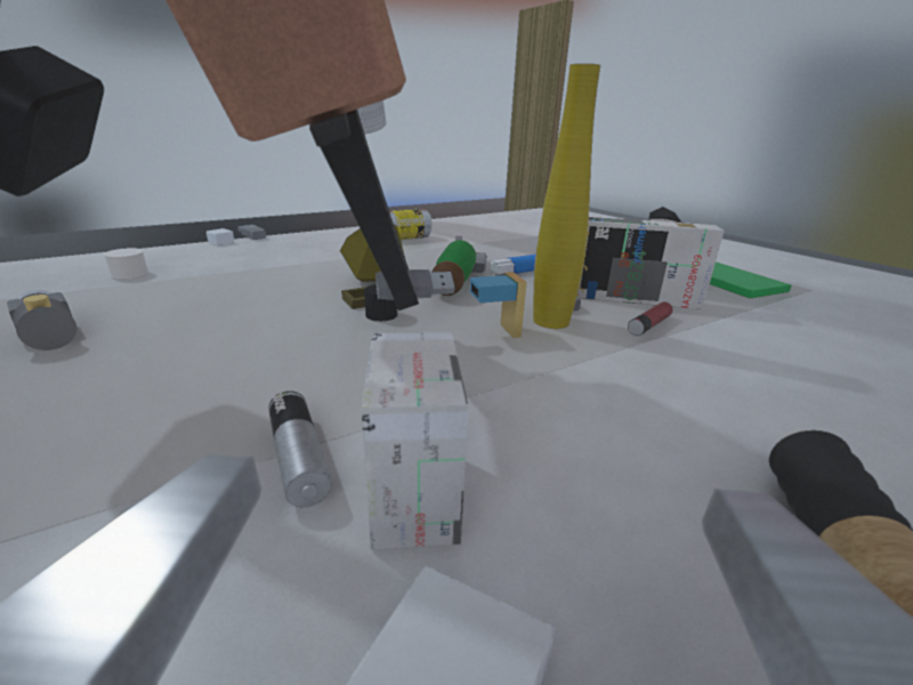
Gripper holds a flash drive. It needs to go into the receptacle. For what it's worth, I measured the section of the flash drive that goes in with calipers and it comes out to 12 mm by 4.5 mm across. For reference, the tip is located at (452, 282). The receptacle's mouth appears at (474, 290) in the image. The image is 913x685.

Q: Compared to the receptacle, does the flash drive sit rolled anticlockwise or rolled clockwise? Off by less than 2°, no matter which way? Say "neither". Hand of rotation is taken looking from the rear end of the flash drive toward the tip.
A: clockwise
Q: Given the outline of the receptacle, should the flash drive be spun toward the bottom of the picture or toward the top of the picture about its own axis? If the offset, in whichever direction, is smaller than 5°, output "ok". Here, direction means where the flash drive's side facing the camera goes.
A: up
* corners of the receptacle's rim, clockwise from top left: (471, 282), (478, 289), (478, 298), (470, 290)
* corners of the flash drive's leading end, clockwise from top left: (450, 271), (454, 288), (453, 293), (449, 277)
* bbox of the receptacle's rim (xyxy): [470, 282, 478, 298]
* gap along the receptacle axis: 13.2 mm
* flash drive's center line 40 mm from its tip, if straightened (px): (378, 287)
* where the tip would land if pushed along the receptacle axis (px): (475, 281)
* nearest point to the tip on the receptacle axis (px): (452, 291)
